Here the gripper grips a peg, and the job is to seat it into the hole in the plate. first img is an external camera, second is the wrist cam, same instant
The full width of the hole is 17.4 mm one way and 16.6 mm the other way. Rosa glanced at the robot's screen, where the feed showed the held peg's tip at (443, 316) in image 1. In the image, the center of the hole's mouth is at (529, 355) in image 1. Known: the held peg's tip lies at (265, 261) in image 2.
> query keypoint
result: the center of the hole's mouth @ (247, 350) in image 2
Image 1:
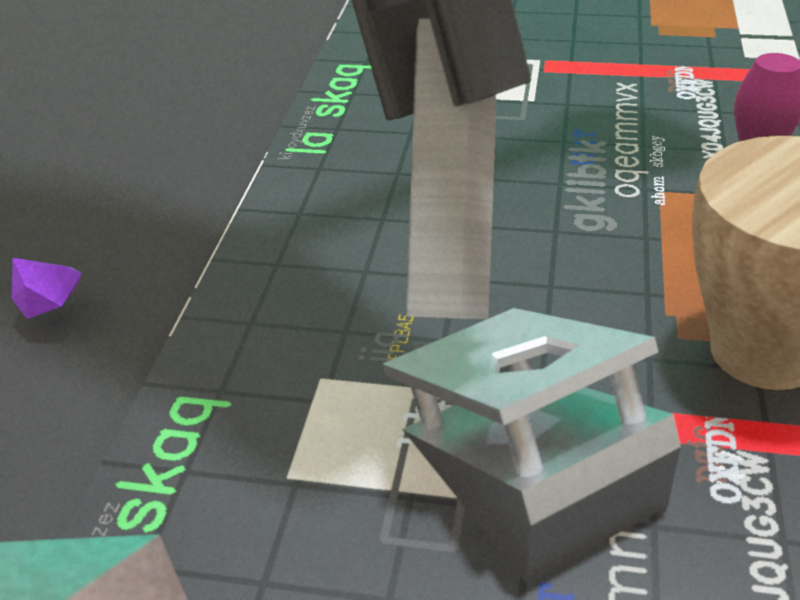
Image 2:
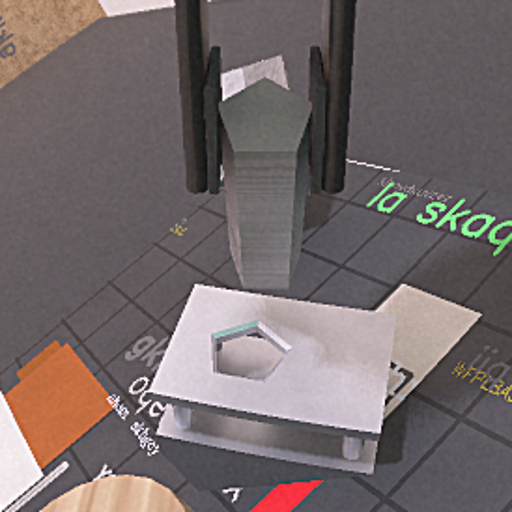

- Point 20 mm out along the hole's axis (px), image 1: (505, 263)
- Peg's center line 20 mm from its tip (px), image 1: (447, 215)
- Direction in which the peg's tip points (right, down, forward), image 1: [-0.04, 1.00, 0.00]
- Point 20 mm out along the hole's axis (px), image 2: (246, 289)
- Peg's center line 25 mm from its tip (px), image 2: (265, 208)
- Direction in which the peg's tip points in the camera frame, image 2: [0.00, 0.55, 0.83]
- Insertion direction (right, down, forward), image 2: [0.00, 0.83, 0.56]
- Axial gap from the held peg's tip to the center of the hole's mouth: 14.5 mm
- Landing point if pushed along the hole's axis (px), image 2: (265, 304)
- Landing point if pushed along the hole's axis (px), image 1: (462, 384)
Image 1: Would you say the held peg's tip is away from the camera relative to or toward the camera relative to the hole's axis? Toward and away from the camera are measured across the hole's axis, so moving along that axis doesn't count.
Toward
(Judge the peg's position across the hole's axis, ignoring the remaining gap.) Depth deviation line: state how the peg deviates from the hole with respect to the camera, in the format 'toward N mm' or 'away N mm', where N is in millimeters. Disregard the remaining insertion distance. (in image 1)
toward 6.7 mm
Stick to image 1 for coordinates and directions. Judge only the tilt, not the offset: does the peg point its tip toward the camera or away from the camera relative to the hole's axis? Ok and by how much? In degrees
15° toward
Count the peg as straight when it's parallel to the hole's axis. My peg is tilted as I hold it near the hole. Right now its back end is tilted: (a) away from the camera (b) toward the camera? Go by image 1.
a
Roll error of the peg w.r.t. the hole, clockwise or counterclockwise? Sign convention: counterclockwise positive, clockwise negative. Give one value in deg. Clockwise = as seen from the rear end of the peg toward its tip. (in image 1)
13
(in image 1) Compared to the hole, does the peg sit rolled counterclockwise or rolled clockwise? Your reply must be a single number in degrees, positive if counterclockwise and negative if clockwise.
13
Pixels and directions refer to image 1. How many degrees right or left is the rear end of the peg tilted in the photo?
17° right.
